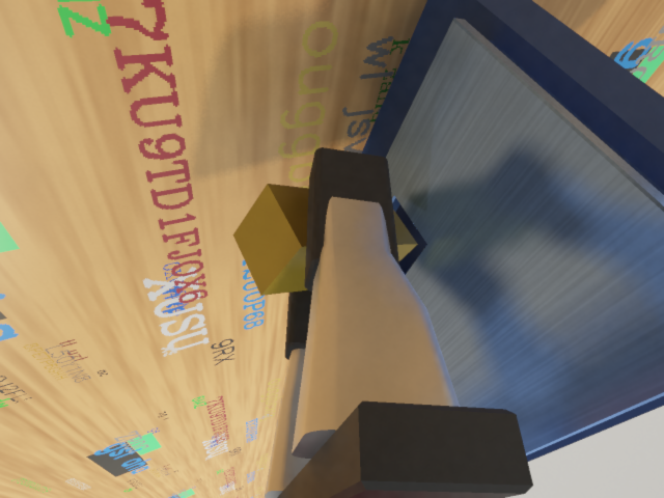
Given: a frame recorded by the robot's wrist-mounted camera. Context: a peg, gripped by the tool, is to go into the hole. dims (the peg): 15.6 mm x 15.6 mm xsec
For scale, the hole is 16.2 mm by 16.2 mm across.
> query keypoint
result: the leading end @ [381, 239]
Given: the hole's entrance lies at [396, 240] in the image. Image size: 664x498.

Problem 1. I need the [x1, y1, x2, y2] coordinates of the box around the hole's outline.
[372, 197, 425, 281]
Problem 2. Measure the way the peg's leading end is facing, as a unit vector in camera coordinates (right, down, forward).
[0.70, -0.02, 0.72]
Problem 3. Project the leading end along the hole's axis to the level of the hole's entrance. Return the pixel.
[398, 236]
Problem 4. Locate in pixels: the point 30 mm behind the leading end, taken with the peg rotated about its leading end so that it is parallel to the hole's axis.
[273, 256]
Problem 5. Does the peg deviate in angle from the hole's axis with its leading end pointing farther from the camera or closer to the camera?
farther
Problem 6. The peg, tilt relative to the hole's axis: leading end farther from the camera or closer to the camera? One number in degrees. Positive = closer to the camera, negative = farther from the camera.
-18
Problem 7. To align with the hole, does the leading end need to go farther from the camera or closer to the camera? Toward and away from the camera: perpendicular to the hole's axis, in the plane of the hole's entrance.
farther
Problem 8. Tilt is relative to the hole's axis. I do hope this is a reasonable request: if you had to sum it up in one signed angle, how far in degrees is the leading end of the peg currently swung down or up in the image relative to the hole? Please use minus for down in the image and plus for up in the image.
-5°
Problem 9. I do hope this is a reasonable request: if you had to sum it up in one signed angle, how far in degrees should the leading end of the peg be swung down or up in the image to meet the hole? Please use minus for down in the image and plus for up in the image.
+5°
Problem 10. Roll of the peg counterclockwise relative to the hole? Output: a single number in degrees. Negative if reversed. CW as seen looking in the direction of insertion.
-2
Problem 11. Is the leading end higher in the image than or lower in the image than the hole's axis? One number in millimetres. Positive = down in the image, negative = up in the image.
-1
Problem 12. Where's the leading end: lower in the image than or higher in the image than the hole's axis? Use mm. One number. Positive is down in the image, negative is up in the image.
-1
